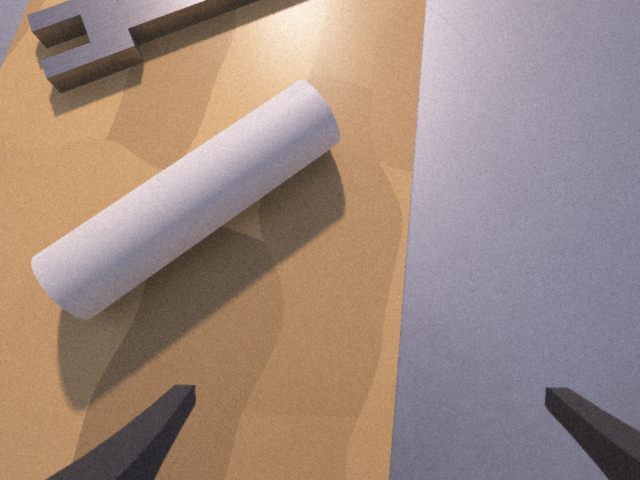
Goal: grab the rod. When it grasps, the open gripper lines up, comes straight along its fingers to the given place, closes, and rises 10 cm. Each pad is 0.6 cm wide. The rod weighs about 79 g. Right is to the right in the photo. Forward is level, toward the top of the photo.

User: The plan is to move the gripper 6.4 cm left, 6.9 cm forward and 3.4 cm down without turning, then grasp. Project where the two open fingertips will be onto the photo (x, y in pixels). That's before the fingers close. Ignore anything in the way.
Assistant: (75, 201) and (304, 200)

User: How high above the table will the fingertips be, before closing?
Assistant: 1.9 cm

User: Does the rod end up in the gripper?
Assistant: No.

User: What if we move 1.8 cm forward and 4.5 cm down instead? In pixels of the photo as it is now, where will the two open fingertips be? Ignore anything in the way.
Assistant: (236, 333) and (477, 335)

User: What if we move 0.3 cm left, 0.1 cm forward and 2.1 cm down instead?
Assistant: (206, 384) and (499, 387)

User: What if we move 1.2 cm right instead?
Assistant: (239, 393) and (591, 396)

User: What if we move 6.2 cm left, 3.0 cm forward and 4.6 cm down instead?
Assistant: (81, 304) and (310, 305)

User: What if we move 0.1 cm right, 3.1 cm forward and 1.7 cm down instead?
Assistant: (223, 288) and (506, 288)

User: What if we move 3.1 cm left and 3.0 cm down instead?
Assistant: (130, 387) and (403, 389)

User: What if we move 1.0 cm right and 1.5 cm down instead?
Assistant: (246, 389) and (554, 392)
